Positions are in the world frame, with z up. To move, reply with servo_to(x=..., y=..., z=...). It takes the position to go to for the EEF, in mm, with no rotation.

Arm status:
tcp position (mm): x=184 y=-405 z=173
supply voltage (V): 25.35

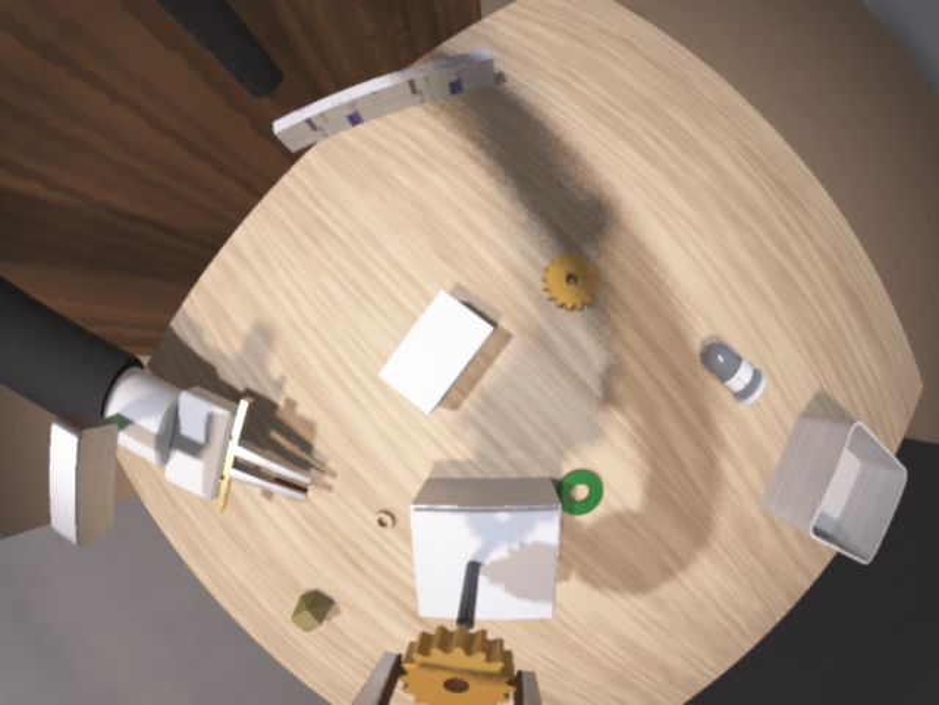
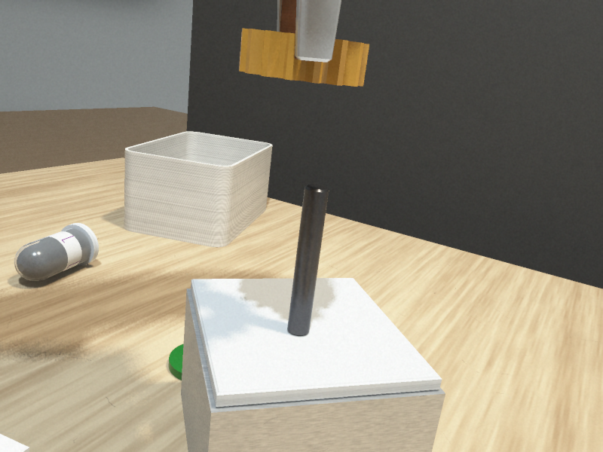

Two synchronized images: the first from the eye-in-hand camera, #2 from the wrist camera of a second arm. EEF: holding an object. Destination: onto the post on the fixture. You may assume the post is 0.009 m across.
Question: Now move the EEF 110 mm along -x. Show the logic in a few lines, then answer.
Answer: Now at x=184 y=-405 z=173
Move by x=-110 y=0 z=0
x: 184 - 110 = 74
y: -405 + 0 = -405
z: 173 + 0 = 173
Answer: servo_to(x=74, y=-405, z=173)

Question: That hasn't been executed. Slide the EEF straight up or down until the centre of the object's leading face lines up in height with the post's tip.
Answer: servo_to(x=184, y=-405, z=135)

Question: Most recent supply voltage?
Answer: 25.35 V
